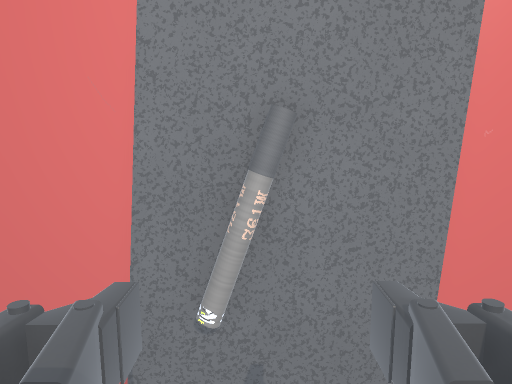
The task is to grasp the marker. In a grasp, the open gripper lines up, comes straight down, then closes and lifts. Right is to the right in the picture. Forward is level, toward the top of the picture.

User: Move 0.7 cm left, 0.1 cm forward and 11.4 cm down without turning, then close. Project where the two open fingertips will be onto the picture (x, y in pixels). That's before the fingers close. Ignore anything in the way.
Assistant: (186, 222) and (299, 221)

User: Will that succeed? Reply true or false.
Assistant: false
